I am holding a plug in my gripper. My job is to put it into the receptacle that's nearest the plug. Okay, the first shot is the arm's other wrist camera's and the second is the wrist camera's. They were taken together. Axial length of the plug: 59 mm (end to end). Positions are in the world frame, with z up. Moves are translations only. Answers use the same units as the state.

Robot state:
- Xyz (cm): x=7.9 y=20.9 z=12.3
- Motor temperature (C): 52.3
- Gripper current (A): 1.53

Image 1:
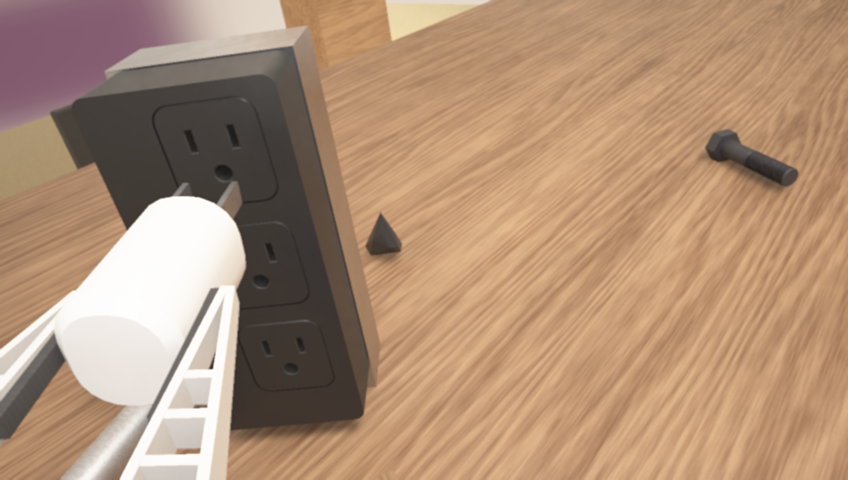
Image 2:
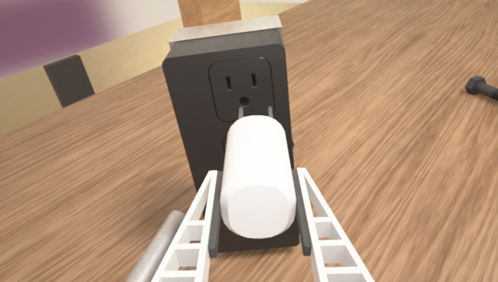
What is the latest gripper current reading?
1.53 A

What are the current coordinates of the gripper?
x=7.9 y=20.9 z=12.3
